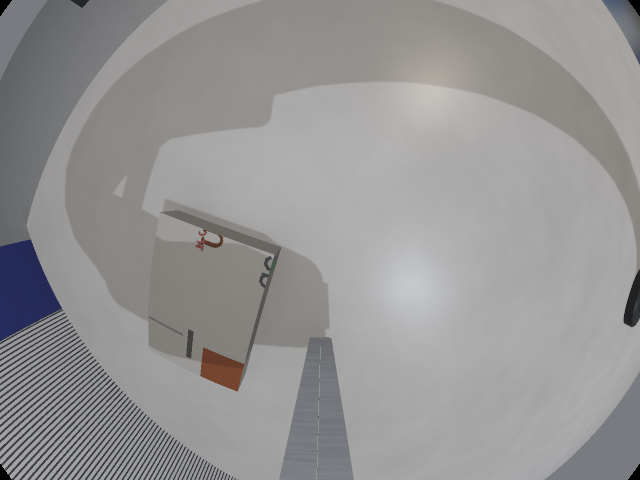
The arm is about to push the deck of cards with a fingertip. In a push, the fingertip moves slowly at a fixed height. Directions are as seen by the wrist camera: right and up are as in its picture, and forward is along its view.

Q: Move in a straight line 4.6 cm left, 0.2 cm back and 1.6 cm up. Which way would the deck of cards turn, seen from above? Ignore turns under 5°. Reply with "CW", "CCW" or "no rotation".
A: no rotation
